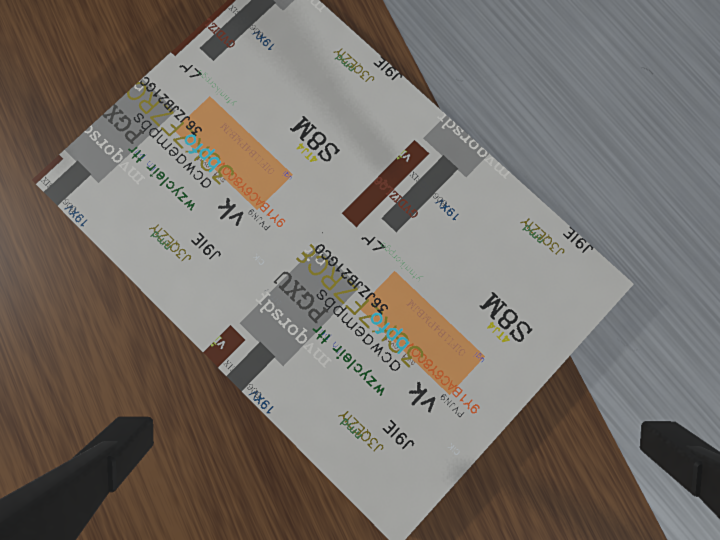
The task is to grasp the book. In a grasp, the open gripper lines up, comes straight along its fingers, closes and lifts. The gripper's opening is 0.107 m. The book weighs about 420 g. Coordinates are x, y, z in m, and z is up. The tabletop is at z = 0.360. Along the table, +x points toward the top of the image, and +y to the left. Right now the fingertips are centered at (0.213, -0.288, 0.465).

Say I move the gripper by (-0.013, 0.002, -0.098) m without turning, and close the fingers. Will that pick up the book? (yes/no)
no
